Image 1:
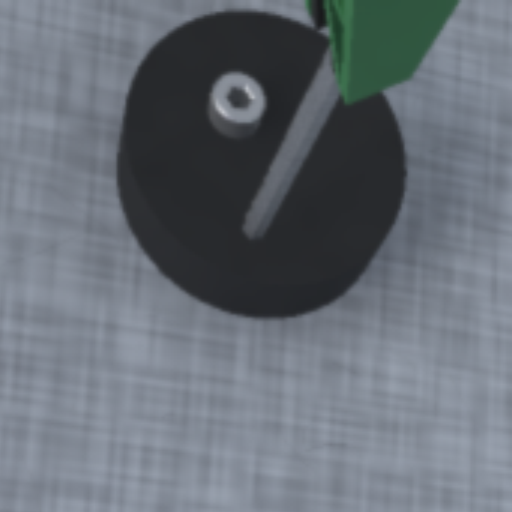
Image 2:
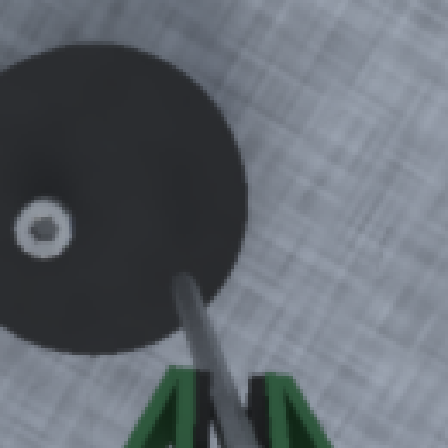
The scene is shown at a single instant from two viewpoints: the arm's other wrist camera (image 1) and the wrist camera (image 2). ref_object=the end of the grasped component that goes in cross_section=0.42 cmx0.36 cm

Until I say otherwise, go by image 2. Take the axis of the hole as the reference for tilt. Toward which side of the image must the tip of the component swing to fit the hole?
Right
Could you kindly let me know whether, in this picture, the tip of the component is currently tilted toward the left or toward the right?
The tip is tilted toward the left.
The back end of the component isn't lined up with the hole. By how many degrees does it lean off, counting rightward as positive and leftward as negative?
+4.7°
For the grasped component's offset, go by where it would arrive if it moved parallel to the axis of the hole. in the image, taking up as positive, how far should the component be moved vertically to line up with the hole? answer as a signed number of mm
+9 mm
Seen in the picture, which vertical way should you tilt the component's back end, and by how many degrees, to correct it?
Up, 1.9°
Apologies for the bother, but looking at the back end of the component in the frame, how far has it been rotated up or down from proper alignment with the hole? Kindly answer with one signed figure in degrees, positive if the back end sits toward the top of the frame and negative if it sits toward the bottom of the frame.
-1.9°
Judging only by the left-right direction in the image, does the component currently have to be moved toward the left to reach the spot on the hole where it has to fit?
Yes
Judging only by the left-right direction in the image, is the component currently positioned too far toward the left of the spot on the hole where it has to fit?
No
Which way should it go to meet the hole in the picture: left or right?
Left
